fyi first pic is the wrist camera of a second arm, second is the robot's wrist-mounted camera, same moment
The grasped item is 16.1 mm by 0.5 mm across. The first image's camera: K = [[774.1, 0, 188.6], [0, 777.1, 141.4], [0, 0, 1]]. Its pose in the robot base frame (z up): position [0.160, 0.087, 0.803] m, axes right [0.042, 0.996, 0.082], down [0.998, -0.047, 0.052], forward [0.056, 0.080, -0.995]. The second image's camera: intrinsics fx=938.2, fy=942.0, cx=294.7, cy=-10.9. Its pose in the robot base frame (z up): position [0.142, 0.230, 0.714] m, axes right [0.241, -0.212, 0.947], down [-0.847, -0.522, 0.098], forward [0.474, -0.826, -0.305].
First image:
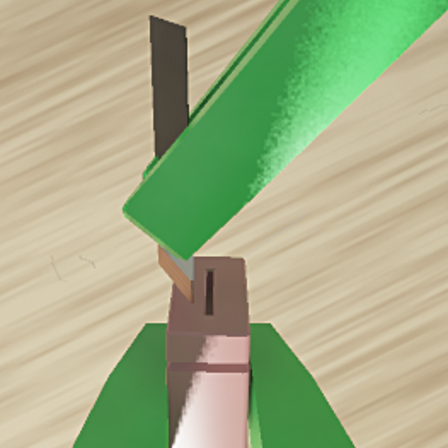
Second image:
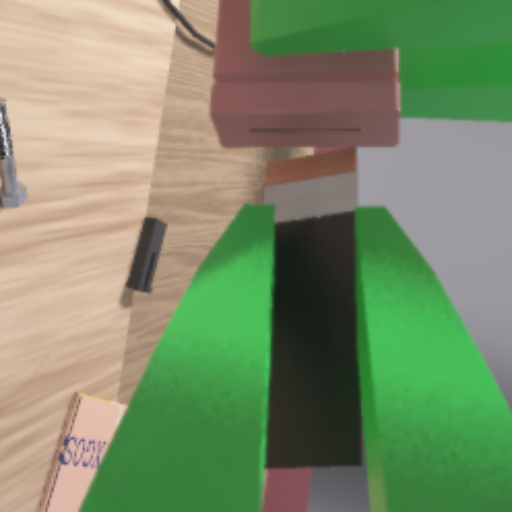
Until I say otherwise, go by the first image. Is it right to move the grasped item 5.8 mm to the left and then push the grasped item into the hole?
Not yet. That move goes the wrong way. Turn the grasped item 23.7 degrees clockwise, as seen from its back end. Shift the grasped item 5.8 mm to the right. Then guide it straight in.
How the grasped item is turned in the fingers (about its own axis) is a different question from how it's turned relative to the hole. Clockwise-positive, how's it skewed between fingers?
-29.0°
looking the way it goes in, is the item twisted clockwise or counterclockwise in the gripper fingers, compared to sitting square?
counterclockwise
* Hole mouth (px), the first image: (209, 290)
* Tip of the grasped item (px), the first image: (175, 282)
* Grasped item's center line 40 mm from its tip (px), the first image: (167, 45)
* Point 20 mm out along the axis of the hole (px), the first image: (210, 177)
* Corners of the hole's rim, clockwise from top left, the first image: (206, 269), (213, 269), (212, 314), (204, 314)
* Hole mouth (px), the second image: (306, 131)
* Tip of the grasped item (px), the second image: (310, 155)
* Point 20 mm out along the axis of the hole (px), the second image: (303, 261)
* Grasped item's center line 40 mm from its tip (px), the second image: (307, 435)
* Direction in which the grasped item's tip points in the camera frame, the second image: [0.02, -0.85, 0.53]
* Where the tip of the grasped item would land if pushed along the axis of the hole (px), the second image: (310, 146)
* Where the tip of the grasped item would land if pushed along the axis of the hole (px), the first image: (175, 290)
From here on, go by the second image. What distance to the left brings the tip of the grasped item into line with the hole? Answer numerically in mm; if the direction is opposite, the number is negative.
0.7
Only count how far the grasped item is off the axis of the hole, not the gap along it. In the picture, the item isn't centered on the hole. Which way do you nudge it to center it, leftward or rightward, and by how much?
Leftward, 0.7 mm
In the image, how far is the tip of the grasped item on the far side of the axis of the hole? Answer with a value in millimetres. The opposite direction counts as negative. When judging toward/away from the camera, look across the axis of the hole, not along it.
5.7
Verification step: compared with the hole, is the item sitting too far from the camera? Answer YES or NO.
YES
